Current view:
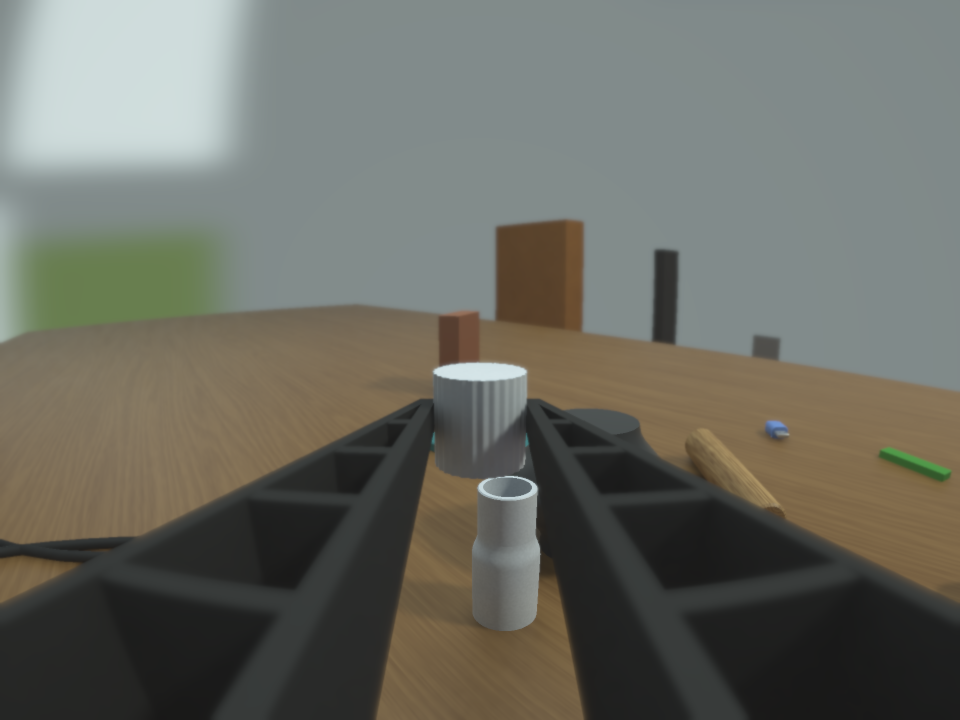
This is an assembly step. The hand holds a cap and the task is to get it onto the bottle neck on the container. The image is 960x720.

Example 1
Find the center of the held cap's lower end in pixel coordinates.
(480, 461)

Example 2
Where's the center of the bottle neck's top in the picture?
(507, 486)

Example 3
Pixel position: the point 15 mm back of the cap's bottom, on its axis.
(480, 398)

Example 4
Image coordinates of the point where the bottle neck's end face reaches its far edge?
(507, 475)

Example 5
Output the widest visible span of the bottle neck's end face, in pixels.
60 px

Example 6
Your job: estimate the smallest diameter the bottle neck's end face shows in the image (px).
24 px

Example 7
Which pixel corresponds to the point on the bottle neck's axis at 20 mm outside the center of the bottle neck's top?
(508, 415)

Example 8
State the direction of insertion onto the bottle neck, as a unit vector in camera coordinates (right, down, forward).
[0.00, 0.99, 0.17]

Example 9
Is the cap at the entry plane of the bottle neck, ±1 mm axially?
no

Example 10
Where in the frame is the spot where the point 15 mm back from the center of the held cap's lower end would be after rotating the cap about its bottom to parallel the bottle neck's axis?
(480, 398)

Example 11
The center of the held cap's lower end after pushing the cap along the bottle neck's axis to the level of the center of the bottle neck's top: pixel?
(480, 514)

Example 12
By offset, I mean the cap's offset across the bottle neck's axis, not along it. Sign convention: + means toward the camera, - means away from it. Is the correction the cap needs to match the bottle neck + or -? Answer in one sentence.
The correction is -.

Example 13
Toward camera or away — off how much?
16.6 mm toward the camera.

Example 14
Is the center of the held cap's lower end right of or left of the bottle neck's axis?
left

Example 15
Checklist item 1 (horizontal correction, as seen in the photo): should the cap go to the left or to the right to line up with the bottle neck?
Right

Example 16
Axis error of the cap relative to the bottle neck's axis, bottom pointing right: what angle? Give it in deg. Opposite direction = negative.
0
